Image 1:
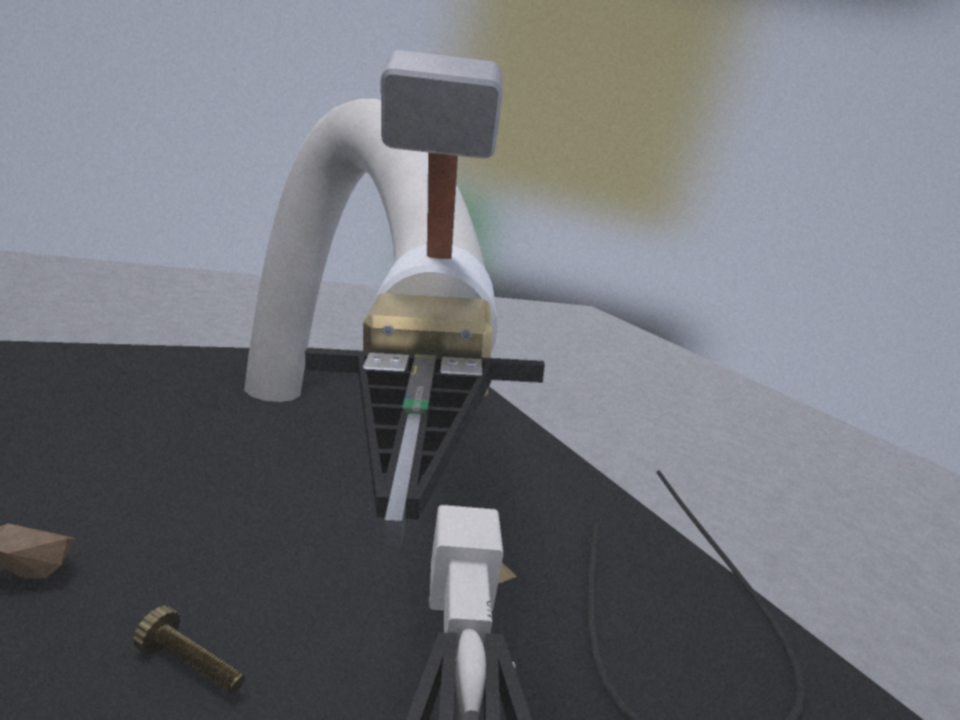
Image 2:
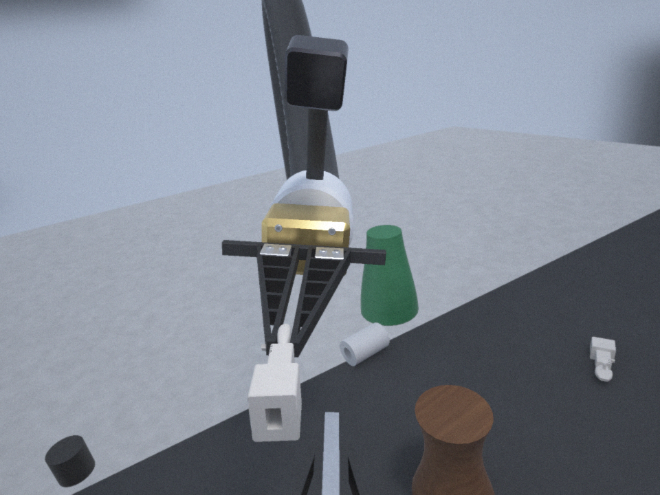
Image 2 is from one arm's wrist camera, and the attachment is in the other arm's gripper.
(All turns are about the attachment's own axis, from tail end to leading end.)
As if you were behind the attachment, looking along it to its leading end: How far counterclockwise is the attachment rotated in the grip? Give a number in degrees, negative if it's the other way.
-5.0

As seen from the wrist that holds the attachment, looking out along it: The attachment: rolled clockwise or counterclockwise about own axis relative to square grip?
Clockwise

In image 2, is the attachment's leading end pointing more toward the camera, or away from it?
Toward
